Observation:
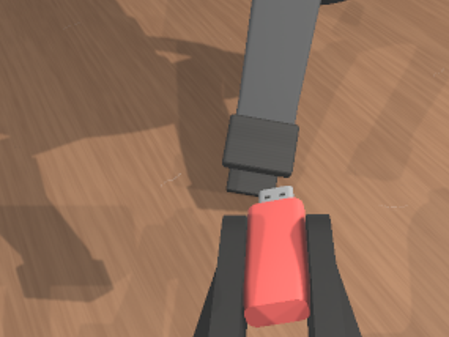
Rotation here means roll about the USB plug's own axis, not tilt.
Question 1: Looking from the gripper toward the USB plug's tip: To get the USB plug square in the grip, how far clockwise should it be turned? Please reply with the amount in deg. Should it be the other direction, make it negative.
12
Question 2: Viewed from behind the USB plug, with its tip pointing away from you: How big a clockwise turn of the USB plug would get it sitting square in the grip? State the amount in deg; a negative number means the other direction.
12
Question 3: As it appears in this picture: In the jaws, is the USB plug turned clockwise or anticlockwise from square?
anticlockwise
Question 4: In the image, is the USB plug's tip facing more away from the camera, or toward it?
away
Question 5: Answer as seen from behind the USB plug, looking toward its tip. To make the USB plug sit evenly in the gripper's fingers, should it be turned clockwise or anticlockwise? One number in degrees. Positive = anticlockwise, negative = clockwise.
-12
